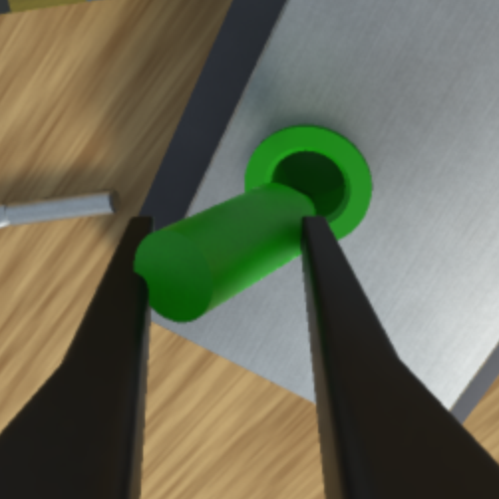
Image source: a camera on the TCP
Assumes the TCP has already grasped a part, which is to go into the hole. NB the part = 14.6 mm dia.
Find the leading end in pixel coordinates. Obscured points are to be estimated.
(299, 210)
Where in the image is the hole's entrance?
(307, 188)
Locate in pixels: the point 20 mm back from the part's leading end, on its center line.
(244, 239)
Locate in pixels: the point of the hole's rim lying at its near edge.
(318, 154)
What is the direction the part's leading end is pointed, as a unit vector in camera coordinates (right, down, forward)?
[0.51, -0.22, 0.83]
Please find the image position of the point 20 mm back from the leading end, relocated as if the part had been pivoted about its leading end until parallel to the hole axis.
(282, 257)
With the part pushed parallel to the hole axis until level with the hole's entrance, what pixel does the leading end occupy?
(307, 188)
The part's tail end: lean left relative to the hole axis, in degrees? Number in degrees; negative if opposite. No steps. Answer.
21
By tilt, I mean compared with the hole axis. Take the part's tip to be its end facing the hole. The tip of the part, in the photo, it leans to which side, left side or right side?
right
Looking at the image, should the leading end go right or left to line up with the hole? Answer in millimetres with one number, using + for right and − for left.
0
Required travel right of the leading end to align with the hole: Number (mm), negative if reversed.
0
